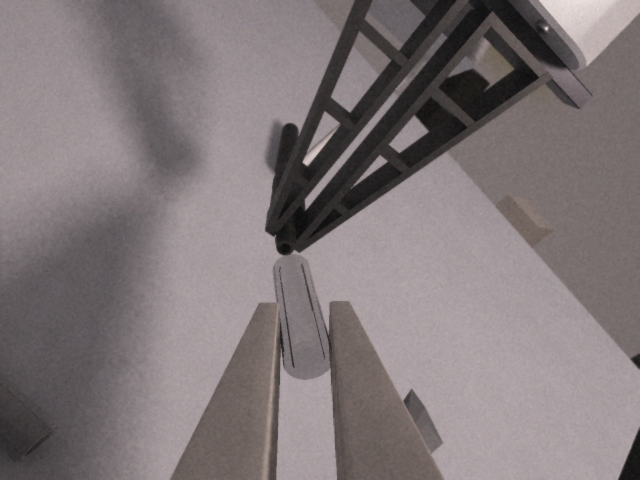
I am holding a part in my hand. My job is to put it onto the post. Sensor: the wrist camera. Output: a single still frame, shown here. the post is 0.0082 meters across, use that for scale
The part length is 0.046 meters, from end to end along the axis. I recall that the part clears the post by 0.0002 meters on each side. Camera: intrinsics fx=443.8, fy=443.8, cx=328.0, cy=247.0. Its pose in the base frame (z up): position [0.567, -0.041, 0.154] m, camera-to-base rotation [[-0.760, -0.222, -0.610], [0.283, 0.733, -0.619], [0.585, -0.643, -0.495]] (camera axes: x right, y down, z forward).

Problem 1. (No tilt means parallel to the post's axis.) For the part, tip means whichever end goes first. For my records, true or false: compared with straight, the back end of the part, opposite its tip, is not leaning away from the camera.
True

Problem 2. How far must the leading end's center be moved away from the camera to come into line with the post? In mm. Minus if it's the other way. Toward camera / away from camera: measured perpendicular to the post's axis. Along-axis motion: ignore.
-2.6

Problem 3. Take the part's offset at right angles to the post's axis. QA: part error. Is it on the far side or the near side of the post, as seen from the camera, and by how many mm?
Far side, 2.6 mm

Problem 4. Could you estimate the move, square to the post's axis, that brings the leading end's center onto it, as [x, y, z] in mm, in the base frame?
[3.2, -1.4, 1.0]

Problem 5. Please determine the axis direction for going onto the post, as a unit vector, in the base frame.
[-0.37, -0.92, -0.13]

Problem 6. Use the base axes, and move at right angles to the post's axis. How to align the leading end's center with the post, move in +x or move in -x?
+x

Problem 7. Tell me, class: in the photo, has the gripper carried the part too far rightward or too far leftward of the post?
It has carried it too far rightward.

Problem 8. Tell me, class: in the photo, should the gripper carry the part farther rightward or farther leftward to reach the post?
It should carry it farther leftward.

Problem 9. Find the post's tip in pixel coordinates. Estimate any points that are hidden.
(285,248)

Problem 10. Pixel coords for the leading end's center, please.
(291,270)

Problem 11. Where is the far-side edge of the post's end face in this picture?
(284,255)

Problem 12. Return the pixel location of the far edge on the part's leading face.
(290,286)

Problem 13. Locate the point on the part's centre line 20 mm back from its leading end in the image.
(297,303)

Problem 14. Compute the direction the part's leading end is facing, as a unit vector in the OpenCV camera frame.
[-0.17, -0.46, 0.87]

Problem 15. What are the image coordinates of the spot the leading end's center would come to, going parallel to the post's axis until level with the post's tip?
(291,254)
